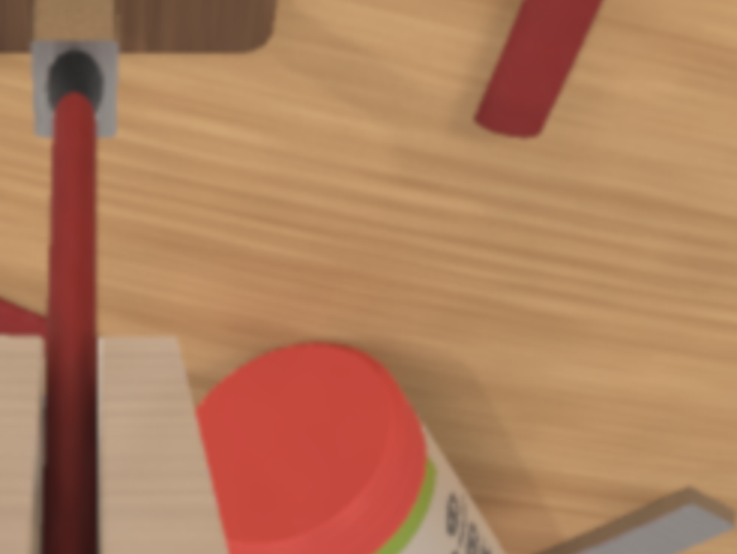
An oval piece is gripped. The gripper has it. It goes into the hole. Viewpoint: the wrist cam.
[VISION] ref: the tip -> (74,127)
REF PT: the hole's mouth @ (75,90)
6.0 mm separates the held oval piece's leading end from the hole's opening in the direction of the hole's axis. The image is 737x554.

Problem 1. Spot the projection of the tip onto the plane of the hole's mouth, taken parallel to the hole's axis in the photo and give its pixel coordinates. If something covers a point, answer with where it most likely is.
(75,89)
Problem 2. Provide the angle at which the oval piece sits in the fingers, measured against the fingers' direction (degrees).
24°
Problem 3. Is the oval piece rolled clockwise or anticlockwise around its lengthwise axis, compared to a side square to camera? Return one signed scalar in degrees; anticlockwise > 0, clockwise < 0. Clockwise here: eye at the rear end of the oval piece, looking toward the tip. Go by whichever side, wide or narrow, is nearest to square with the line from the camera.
+1
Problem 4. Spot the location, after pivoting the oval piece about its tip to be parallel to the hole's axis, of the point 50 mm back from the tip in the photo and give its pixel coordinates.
(69,539)
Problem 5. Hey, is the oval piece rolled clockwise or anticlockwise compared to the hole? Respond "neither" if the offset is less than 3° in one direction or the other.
neither
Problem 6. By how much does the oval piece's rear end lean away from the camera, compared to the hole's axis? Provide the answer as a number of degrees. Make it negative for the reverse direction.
0
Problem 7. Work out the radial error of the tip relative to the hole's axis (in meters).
0.0002 m
